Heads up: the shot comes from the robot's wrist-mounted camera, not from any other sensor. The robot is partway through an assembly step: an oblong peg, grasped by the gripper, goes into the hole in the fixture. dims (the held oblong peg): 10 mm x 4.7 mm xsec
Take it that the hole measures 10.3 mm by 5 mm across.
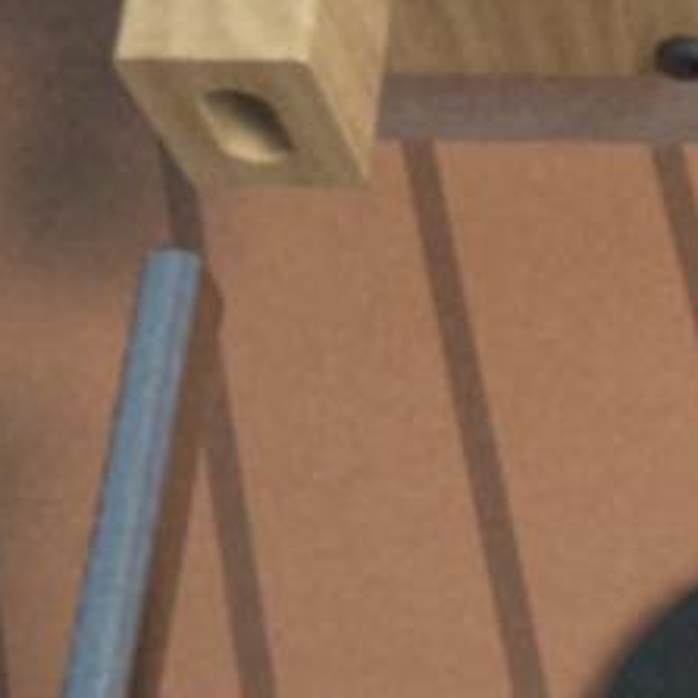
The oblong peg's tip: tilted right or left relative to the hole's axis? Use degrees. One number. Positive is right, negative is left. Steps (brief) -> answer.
Tip at (185, 274)
30 mm back along its center line: (115, 669)
If it were straight, that would be at (121, 674)
The difference has a component of 5.8 px left
At about 15.34 px/mm, that's 5.8 / 15.34 = 0.4 mm
Its tail end leans asin(0.4 / 30) = 1° that way, so its tip points right
=> 1
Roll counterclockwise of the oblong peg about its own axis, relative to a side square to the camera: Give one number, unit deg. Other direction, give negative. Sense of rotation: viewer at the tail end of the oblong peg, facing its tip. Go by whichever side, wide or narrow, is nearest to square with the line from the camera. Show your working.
Across its tip, its midline runs from (162, 273) to (209, 275)
Square to the camera, that would run from (161, 269) to (210, 278)
So it's rolled about 18° counterclockwise
=> 18
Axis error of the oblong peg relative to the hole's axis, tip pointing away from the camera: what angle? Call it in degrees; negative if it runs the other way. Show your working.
Tip at (185, 274)
30 mm back along its center line: (115, 669)
If it were straight, that would be at (121, 674)
The difference has a component of 3.5 px towards the camera
At about 3.32 px/mm, that's 3.5 / 3.32 = 1.1 mm
Its tail end leans asin(1.1 / 30) = 2° that way, so its tip points away from the camera
=> 2
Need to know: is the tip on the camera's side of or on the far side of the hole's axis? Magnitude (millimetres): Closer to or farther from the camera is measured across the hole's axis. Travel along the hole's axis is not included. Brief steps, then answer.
Tip at (185, 274), hole at (246, 127)
Gap along the axis ≈ 14.0 mm
Pushed straight in, it lands at (212, 106)
Its miss has a component of 14.1 px towards the camera
Scale that way ≈ 6.15 px/mm
Offset = 14.1 / 6.15 = 2.3 mm
=> Camera's side, 2.3 mm
